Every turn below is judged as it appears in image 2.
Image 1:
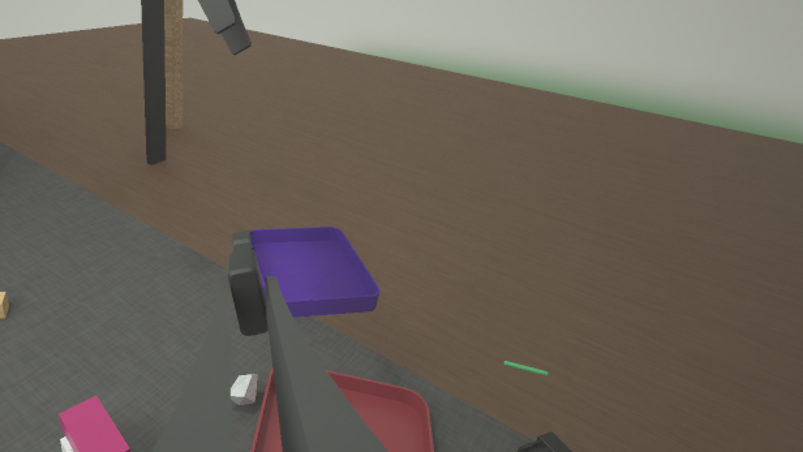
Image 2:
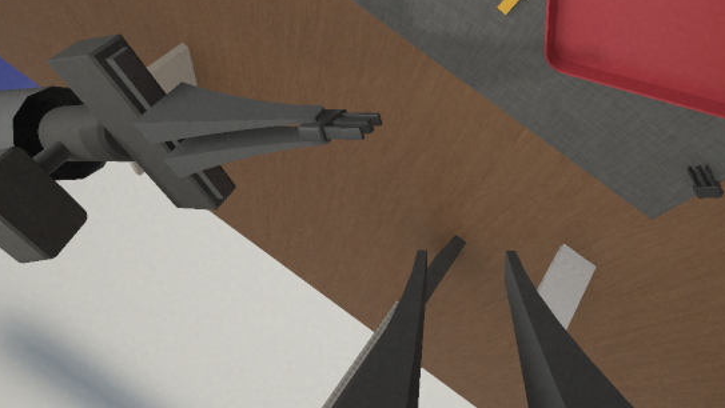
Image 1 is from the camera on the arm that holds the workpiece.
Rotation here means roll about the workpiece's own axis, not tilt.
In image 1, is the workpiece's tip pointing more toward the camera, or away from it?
away
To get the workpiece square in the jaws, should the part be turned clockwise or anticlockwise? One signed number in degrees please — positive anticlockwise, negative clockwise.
12
